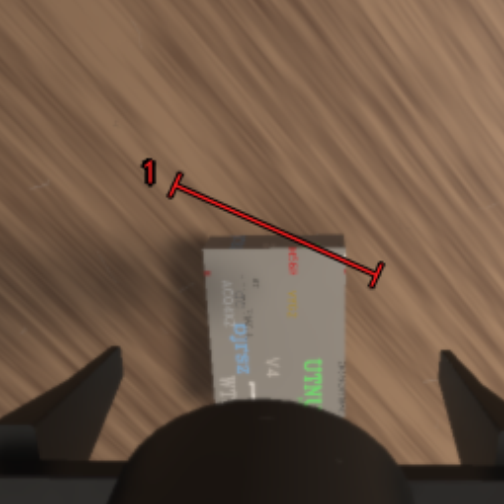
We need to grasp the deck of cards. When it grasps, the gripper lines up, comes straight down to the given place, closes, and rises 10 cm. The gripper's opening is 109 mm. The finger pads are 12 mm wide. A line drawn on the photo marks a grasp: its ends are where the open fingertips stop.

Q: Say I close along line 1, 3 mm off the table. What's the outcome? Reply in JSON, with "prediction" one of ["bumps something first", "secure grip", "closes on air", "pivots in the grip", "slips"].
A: {"prediction": "slips"}
